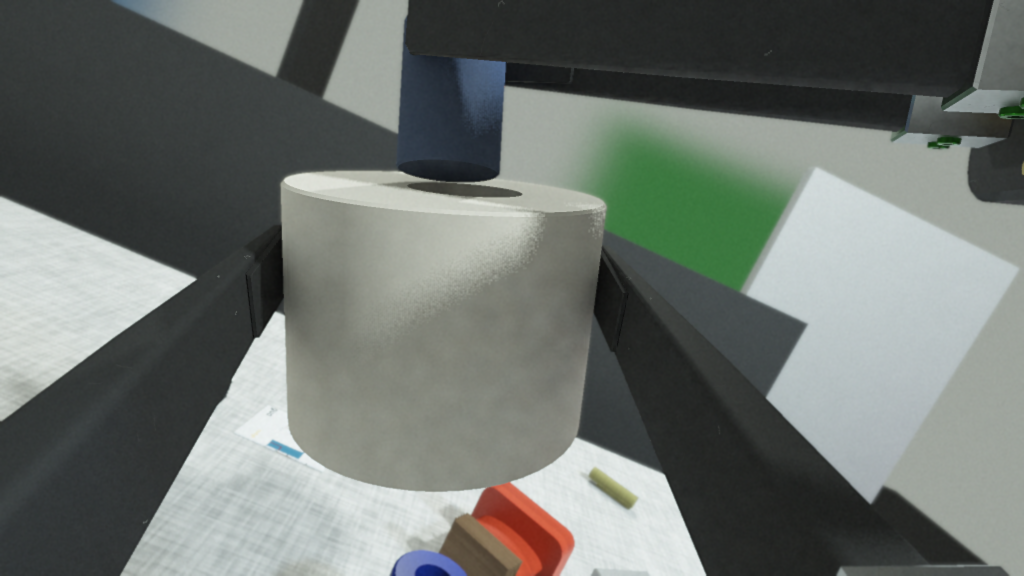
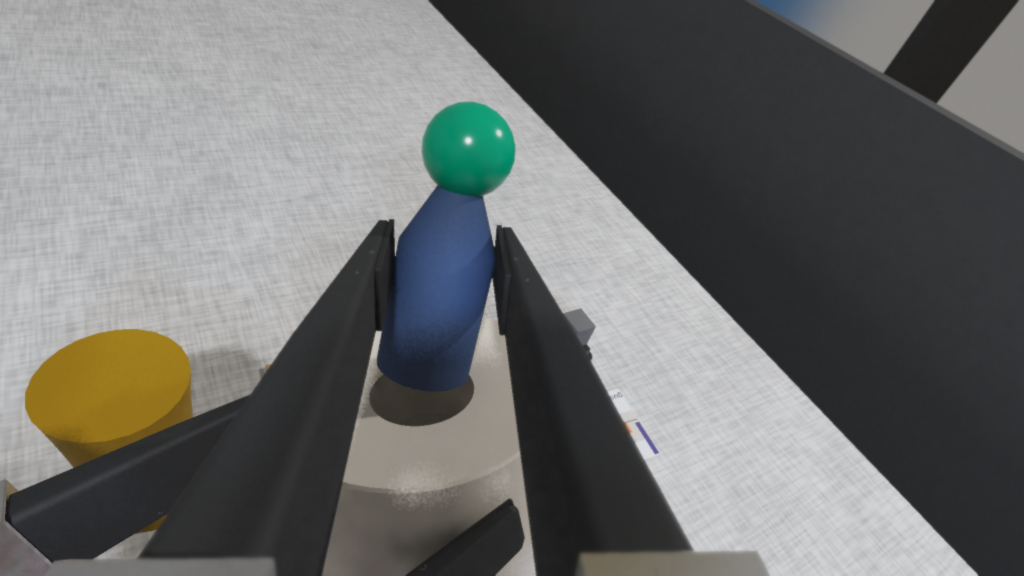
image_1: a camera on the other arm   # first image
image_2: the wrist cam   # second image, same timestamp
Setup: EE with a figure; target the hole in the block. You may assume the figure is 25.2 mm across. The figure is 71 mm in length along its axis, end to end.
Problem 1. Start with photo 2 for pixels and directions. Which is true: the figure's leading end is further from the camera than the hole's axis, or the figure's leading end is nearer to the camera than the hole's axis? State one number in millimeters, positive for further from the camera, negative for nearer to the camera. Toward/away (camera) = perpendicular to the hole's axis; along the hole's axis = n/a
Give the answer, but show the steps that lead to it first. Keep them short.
Photo 2: leading end at (422, 368), hole at (422, 390)
Photo 1: leading end at (448, 172), hole at (465, 189)
Let g be the gap along the axis, d the offset away from photo 2's camera, and s the offset to the right in photo 2
s ≈ 0.7 mm
In photo 2 it looks 6.0 mm out along the axis: 0.79 g + 0.62 d = 6.0
In photo 1 it looks -4.4 mm across the axis (right is positive): -0.92 d + 0.4 s = -4.4
Solving: g = 3.6 mm, d = 5.1 mm
=> +5.1
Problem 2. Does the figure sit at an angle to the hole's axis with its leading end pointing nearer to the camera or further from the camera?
Nearer
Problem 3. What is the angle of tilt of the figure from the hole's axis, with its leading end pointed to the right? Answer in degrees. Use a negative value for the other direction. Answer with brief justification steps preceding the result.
Leading end at (422, 368)
50 mm back along its center line: (460, 188)
If it were straight, that would be at (406, 191)
The difference has a component of 55.5 px to the right
At about 4.23 px/mm, that's 55.5 / 4.23 = 13.1 mm
Its back end leans asin(13.1 / 50) = 15° that way, so its leading end points to the left
=> -15
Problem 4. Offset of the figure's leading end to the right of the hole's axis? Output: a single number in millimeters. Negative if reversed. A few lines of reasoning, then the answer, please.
Leading end at (422, 368), hole at (422, 390)
Gap along the axis ≈ 3.6 mm
Pushed straight in, it lands at (423, 378)
Its miss has a component of 2.6 px to the right
Scale that way ≈ 3.74 px/mm
Offset = 2.6 / 3.74 = 0.7 mm
=> +0.7
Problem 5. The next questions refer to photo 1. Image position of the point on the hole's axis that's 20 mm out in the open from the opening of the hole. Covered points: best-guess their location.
(470, 102)
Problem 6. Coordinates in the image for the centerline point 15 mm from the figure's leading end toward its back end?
(451, 111)
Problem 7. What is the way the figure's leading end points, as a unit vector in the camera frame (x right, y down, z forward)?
[-0.05, 1.00, -0.02]
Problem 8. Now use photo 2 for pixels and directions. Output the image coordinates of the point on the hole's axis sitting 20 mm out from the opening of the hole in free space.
(416, 327)
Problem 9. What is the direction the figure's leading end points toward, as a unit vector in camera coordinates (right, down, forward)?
[-0.23, 0.92, 0.30]
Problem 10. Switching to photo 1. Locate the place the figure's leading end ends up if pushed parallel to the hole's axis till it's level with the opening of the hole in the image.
(447, 186)
